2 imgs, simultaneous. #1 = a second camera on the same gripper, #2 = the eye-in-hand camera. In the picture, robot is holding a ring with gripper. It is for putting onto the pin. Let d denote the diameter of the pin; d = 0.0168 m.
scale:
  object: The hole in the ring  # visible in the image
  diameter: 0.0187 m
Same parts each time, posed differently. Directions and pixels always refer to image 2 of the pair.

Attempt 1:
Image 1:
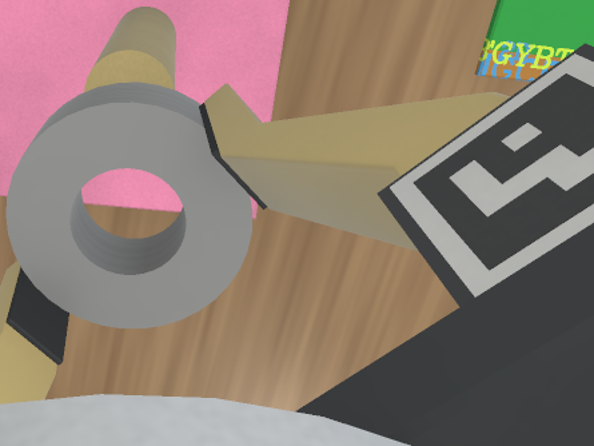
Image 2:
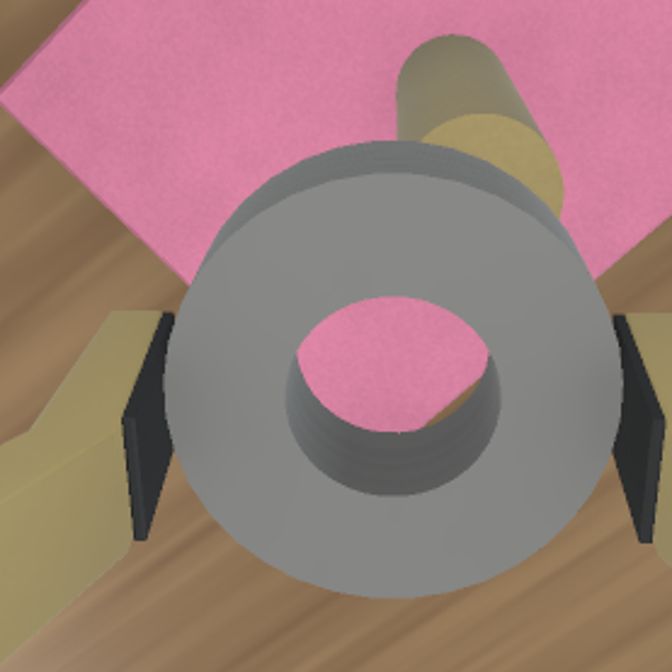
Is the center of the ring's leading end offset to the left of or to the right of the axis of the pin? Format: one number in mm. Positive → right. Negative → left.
-10.3
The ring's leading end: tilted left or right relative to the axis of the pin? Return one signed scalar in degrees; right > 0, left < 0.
0
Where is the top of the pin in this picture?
(480, 196)
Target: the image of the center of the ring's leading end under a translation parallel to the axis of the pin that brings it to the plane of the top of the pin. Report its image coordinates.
(392, 307)

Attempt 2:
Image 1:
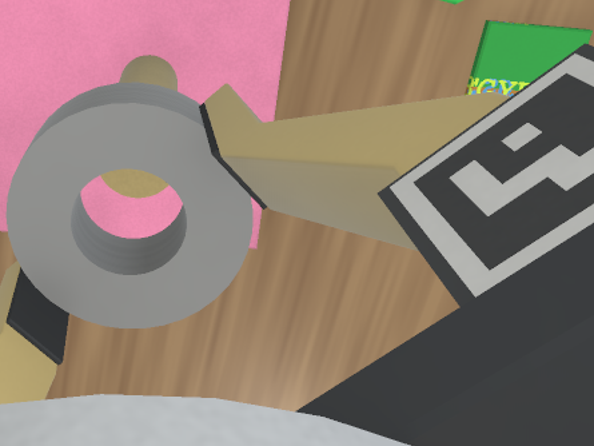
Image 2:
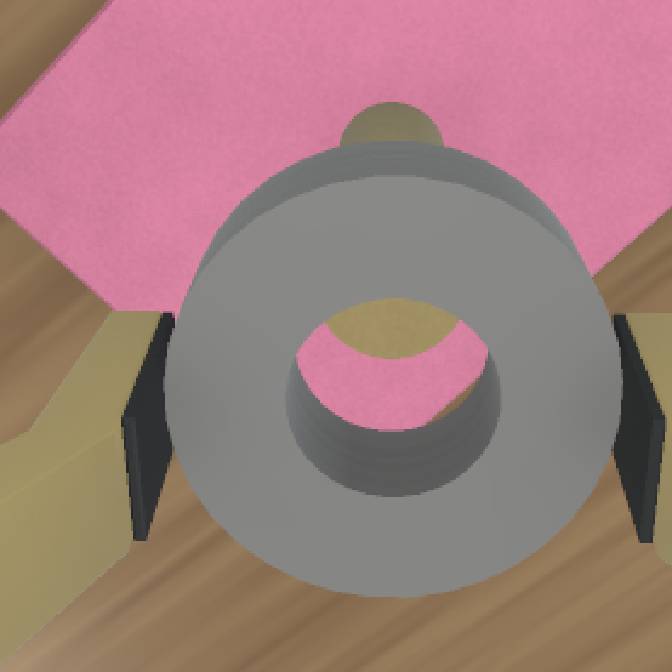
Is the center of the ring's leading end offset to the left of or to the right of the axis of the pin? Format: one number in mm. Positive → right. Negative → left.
0.0
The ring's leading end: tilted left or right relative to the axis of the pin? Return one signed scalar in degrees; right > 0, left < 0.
-1
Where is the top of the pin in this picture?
(391, 287)
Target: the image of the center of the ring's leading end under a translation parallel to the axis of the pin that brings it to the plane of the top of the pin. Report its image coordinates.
(391, 286)

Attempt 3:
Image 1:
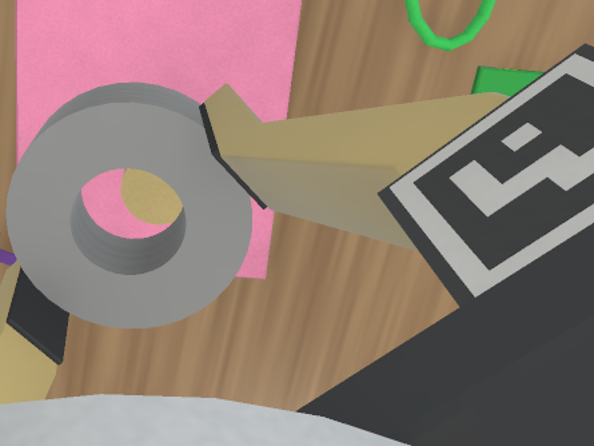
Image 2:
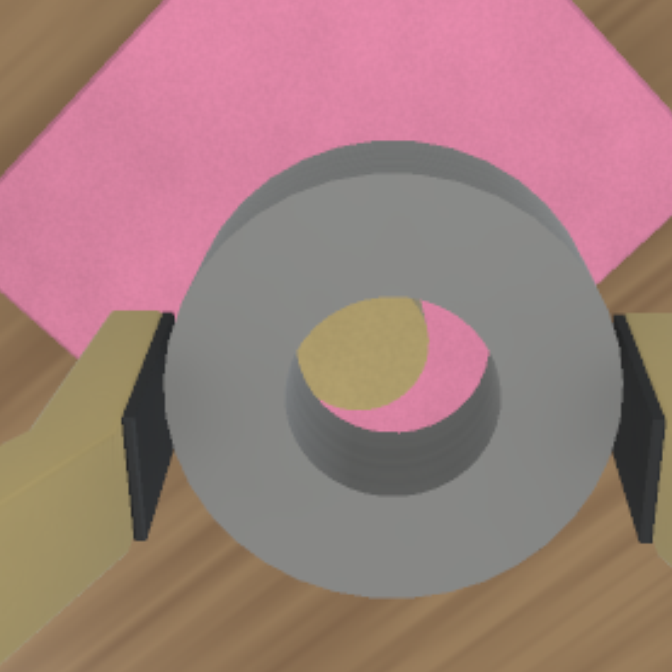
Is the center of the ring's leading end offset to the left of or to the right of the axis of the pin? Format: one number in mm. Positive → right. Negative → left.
3.6
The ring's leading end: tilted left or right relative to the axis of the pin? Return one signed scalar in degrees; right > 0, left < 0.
2
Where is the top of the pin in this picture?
(358, 344)
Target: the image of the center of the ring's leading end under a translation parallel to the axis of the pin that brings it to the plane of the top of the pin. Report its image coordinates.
(383, 270)

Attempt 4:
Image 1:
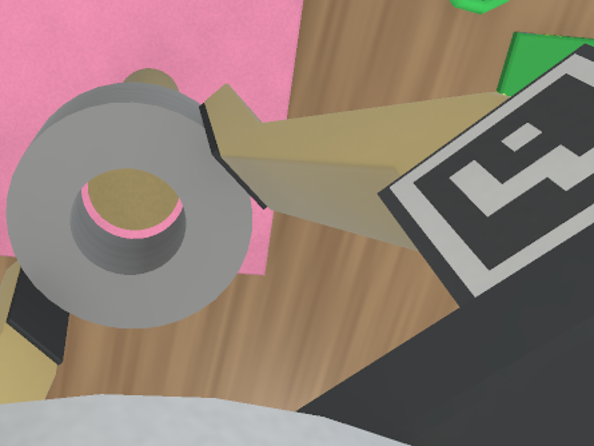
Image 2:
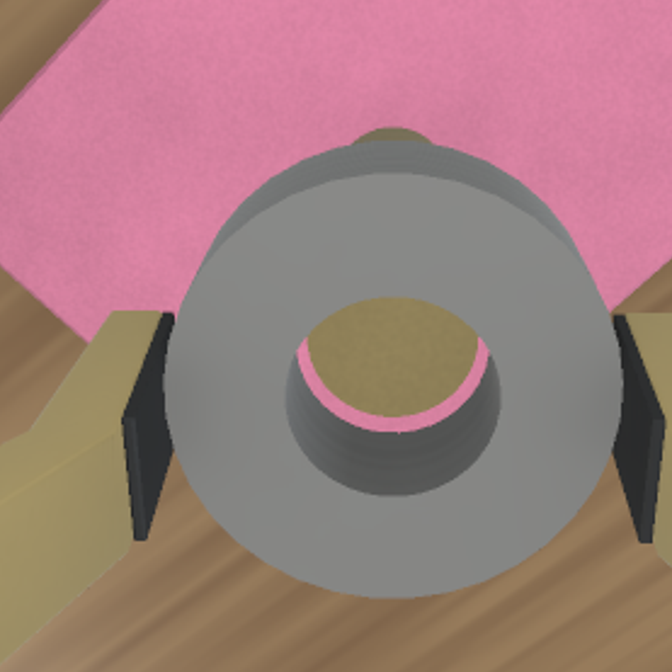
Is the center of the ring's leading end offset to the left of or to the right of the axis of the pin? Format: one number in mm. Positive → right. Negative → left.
0.0
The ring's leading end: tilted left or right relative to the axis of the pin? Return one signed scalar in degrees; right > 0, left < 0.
0
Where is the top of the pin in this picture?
(392, 338)
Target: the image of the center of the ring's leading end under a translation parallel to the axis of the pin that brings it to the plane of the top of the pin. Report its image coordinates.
(392, 338)

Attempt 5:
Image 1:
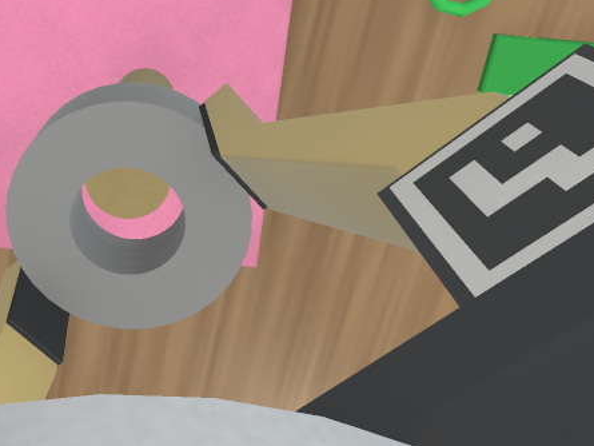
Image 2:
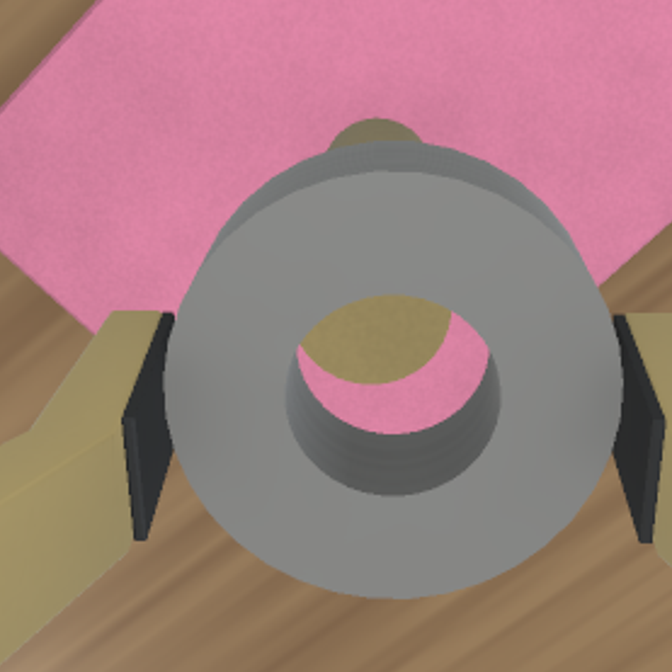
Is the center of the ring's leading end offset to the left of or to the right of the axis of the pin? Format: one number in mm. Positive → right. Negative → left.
2.3
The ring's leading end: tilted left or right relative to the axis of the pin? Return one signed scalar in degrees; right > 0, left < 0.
0
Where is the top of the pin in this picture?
(370, 309)
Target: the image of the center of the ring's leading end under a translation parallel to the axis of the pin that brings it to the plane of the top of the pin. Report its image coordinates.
(392, 311)
